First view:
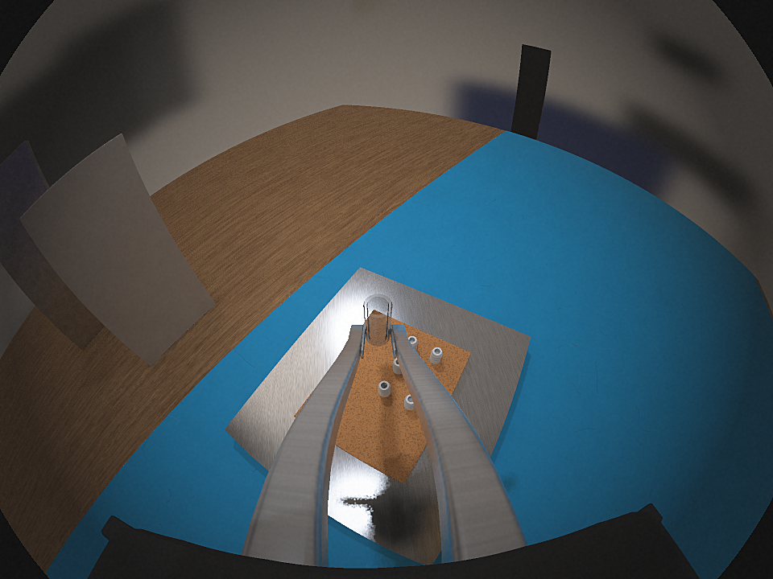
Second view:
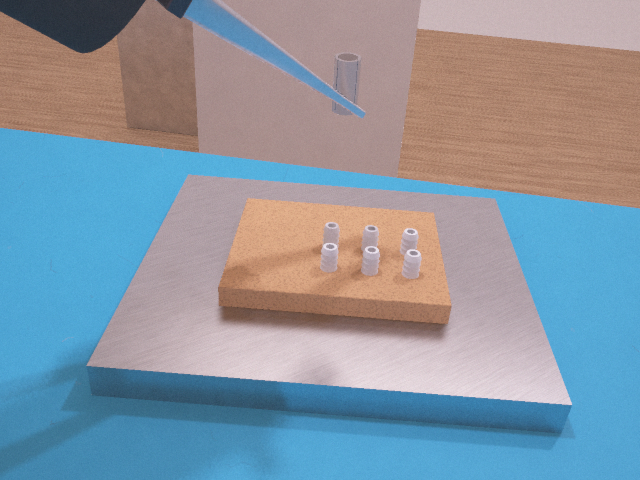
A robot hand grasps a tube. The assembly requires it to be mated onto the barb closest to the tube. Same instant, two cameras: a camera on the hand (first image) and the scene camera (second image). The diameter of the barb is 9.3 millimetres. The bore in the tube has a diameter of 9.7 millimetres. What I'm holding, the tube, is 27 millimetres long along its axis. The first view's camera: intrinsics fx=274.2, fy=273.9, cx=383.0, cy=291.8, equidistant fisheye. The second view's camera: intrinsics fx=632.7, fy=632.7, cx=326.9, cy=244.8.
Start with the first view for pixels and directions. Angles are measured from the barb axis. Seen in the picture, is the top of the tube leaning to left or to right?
right
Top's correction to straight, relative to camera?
2.9° away from the camera.
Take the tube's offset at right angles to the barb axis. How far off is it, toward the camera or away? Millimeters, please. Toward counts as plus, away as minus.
-2 mm
